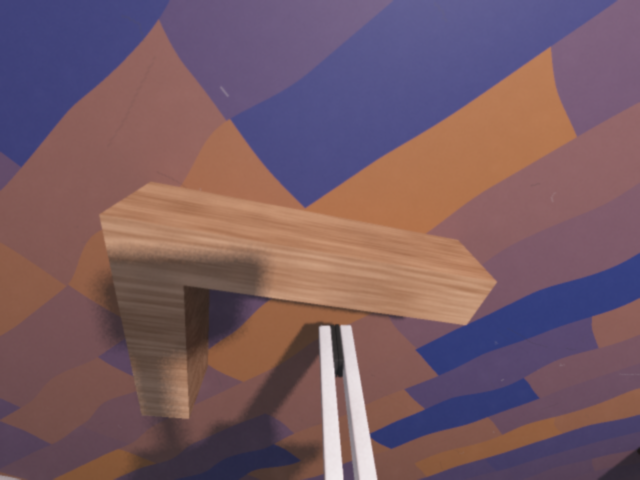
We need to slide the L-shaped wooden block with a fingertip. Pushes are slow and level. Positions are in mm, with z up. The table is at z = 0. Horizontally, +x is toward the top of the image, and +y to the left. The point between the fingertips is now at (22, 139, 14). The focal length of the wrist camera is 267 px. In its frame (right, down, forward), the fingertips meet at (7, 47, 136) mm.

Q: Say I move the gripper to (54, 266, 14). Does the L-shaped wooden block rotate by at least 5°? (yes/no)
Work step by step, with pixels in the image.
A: The push goes from (334, 332) to (44, 290).
In the image, it goes mostly left.
The center of mass is at (249, 290).
The push's line passes below the center of mass.
Pushing left, below the center of mass, turns it clockwise.
Answer: yes
